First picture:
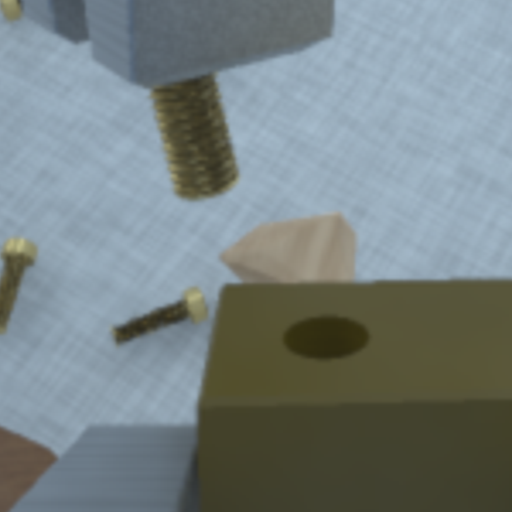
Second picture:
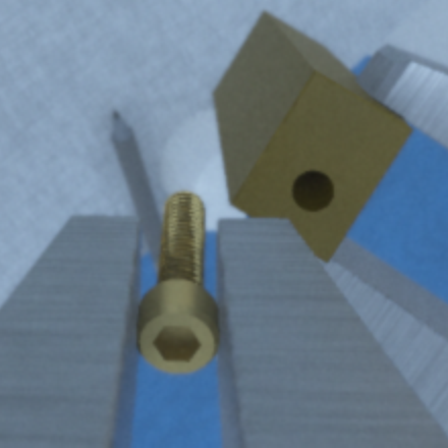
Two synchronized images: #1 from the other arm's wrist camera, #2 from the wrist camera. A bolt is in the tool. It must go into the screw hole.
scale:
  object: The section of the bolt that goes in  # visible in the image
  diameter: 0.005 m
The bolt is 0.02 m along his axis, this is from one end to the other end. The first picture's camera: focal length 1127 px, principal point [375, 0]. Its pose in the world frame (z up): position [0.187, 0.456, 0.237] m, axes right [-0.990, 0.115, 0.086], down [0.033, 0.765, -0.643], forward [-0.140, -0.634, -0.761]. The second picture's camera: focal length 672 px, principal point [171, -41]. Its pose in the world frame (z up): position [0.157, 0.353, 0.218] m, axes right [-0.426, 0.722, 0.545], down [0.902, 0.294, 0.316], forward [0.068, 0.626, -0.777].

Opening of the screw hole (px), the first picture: [326, 337]
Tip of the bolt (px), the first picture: [207, 185]
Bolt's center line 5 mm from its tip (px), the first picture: [192, 122]
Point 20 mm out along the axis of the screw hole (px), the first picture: [321, 19]
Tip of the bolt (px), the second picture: [184, 207]
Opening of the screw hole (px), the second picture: [313, 191]
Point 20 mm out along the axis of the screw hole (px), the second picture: [352, 276]
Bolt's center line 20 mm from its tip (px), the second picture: [177, 341]
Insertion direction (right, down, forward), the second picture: [0.02, -0.07, 1.00]
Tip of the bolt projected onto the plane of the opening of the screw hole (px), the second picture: [184, 191]
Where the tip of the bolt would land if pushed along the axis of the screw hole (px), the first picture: [210, 246]

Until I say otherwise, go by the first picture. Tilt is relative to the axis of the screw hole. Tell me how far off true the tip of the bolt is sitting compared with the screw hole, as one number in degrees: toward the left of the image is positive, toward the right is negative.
-11°

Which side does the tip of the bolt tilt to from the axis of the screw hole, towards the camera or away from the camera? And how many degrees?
Away, 3°

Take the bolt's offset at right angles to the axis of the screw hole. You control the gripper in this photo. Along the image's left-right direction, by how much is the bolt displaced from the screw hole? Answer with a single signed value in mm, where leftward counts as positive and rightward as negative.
+7.5 mm

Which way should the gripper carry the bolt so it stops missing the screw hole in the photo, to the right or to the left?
It should carry it to the right.

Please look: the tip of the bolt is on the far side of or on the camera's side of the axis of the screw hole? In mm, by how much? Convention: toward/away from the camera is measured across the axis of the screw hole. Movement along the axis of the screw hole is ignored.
Far side, 14.2 mm

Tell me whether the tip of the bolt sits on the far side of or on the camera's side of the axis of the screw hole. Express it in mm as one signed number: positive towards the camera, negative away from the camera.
-14.2
